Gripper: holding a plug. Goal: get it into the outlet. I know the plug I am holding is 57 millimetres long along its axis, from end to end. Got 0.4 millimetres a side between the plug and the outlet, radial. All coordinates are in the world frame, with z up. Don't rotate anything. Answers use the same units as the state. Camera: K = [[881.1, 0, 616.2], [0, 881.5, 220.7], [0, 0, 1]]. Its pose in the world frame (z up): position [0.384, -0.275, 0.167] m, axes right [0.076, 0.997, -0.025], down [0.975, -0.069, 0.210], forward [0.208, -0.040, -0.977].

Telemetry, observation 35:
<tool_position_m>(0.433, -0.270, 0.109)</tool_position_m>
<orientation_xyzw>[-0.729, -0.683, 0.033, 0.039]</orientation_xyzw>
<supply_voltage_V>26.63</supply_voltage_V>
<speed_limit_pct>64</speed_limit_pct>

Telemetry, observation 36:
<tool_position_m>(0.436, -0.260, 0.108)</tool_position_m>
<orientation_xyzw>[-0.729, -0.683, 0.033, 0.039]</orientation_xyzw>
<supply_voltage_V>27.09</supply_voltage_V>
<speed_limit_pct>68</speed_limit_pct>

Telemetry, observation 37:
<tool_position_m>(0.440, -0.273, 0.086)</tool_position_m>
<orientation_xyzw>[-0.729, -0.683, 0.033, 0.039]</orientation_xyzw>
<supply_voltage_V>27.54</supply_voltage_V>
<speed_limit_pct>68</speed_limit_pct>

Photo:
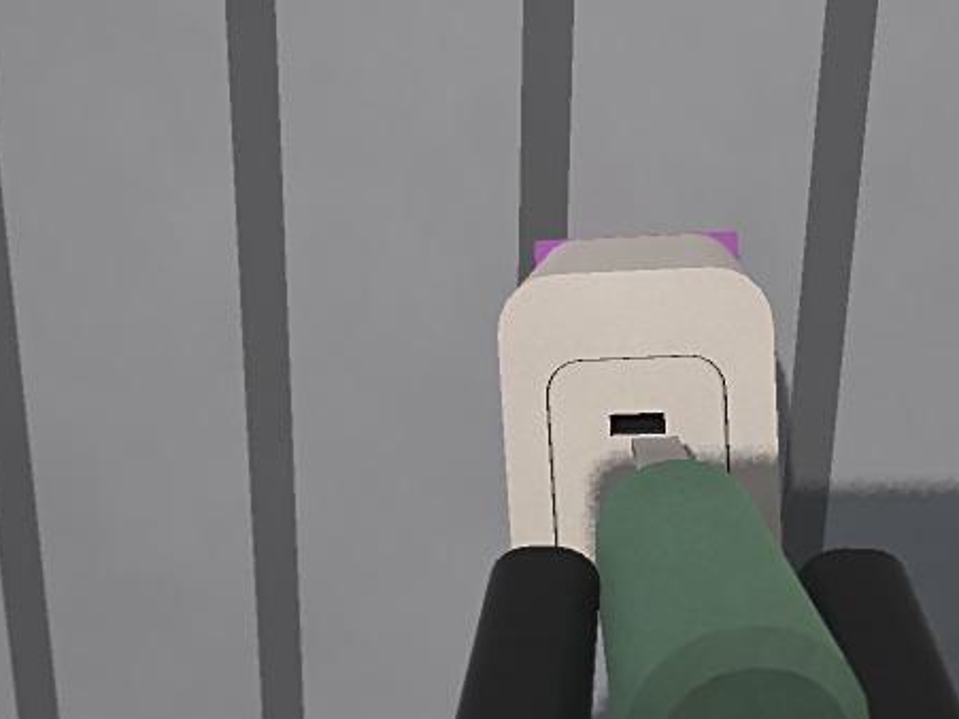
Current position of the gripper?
(0.440, -0.273, 0.086)
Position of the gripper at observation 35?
(0.433, -0.270, 0.109)
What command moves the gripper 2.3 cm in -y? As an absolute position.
(0.440, -0.296, 0.086)
